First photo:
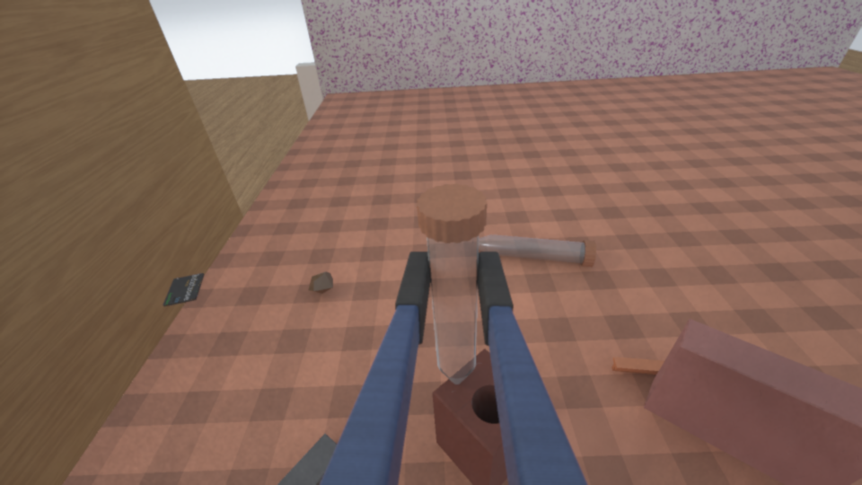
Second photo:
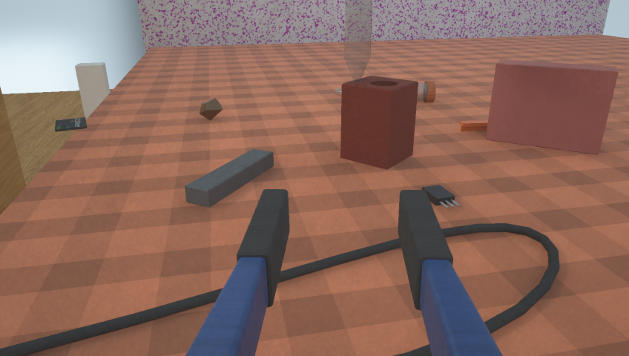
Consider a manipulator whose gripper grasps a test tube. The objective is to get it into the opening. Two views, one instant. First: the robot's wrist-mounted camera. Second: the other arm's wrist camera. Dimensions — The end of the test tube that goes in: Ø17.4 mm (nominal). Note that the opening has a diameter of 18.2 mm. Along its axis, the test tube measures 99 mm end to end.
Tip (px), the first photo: (457, 380)
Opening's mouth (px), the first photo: (491, 403)
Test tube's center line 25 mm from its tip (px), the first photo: (456, 348)
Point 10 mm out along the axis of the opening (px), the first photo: (493, 391)
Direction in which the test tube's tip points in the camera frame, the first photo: [0.06, 0.79, 0.62]
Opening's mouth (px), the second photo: (384, 83)
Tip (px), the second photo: (357, 80)
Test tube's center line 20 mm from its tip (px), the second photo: (357, 50)
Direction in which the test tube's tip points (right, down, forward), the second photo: [0.02, 0.92, 0.39]
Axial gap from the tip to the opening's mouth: 0 mm
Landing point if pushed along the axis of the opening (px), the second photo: (357, 80)
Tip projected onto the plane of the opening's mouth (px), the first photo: (457, 380)
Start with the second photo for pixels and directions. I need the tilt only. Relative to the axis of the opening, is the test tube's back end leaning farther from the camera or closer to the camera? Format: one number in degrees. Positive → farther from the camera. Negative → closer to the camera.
0
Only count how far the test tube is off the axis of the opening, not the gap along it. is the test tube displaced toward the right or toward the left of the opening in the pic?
toward the left
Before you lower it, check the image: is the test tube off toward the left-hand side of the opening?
Yes
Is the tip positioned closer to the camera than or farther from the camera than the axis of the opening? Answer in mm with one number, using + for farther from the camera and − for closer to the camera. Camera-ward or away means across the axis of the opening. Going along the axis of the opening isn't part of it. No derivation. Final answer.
7
